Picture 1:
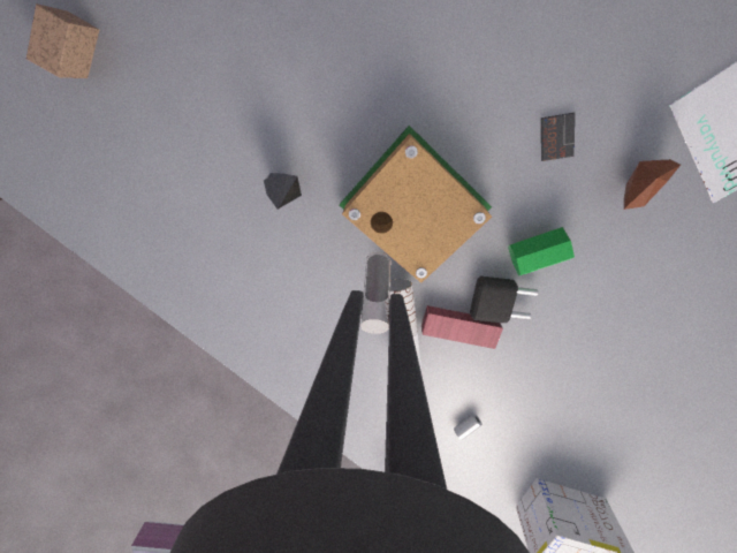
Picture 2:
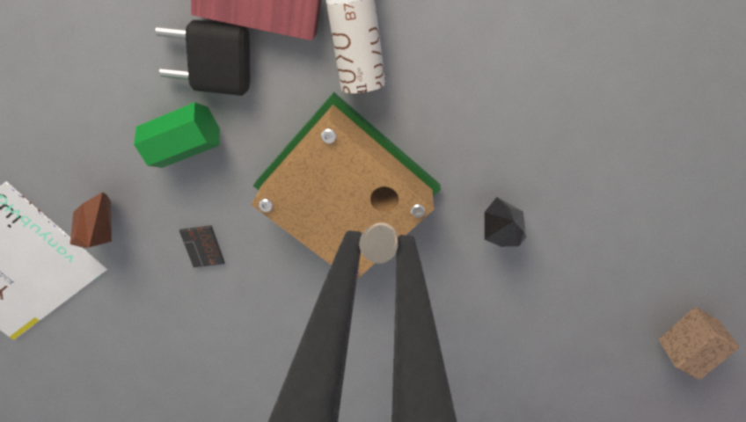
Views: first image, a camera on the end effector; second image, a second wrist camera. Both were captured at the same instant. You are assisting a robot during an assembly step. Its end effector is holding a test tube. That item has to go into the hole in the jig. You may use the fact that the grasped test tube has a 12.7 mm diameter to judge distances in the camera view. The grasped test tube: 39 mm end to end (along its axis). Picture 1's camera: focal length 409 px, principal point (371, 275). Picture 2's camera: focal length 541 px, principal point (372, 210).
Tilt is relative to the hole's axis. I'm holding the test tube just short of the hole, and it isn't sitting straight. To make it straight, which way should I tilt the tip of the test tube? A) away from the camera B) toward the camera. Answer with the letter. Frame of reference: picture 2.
B
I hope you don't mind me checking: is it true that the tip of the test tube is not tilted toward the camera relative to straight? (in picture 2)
Yes
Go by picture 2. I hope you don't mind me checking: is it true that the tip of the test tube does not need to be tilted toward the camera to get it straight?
No
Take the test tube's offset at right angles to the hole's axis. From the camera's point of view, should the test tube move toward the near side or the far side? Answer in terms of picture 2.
Toward the far side.
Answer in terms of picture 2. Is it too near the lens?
Yes
